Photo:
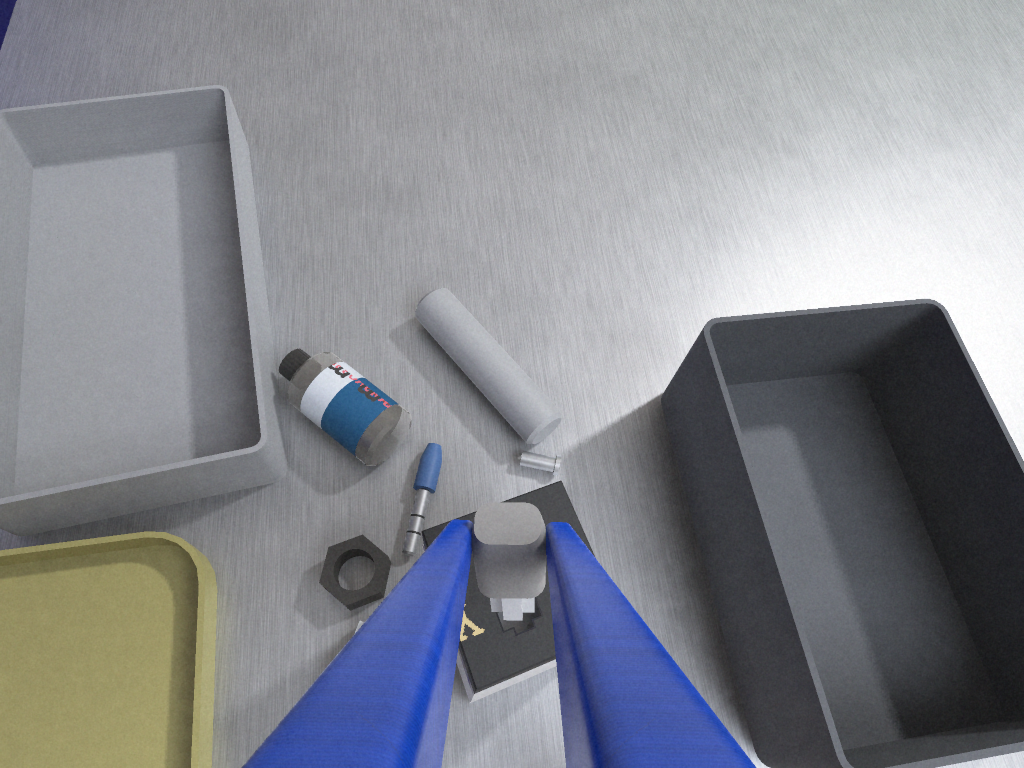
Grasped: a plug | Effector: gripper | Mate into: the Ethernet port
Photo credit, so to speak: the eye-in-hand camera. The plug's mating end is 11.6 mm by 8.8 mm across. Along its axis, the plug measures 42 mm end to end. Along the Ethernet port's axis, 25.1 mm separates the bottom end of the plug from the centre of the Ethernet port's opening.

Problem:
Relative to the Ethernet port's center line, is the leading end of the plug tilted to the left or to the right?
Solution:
right
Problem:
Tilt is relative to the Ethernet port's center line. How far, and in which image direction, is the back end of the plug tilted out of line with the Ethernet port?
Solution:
5.8° to the left
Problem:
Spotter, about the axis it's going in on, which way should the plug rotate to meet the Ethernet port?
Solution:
Counterclockwise
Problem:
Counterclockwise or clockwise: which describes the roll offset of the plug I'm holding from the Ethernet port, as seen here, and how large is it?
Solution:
Clockwise, 23.1°.
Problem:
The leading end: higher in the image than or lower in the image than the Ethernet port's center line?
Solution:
lower
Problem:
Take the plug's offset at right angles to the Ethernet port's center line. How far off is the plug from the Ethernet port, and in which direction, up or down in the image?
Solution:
0.9 mm down
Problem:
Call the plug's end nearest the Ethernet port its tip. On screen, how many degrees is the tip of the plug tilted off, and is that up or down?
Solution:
14.3°, down
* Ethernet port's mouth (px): (518, 611)
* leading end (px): (513, 600)
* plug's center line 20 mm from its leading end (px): (511, 567)
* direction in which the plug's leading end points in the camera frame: [0.03, 0.66, 0.75]
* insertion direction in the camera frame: [-0.07, 0.45, 0.89]
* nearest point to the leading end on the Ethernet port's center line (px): (525, 597)
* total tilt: 15.4 degrees
